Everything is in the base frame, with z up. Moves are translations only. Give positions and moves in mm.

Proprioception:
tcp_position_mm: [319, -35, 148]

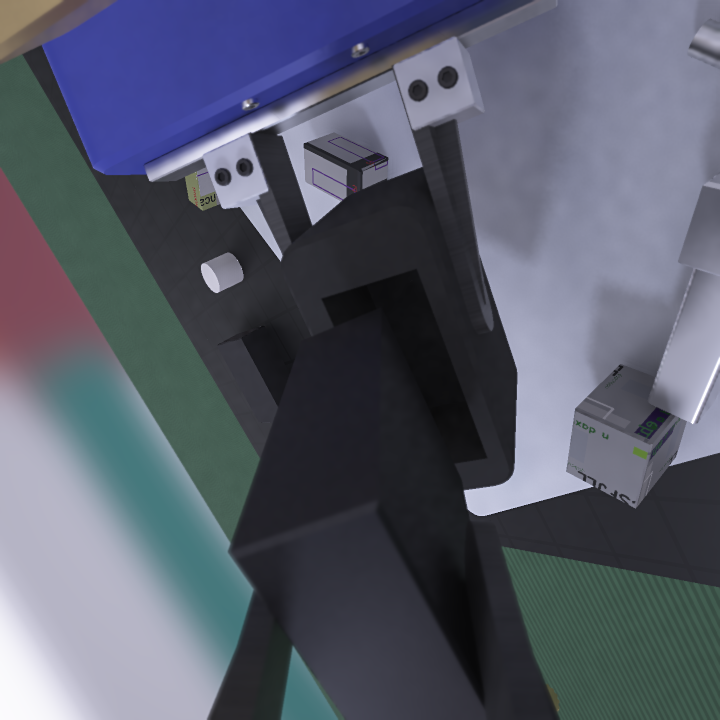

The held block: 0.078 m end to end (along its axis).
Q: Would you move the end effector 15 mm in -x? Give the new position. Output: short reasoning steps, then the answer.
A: Now at [319, -35, 148]
Move by [-15, 0, 0]
x: 319 - 15 = 304
y: -35 + 0 = -35
z: 148 + 0 = 148
Answer: [304, -35, 148]
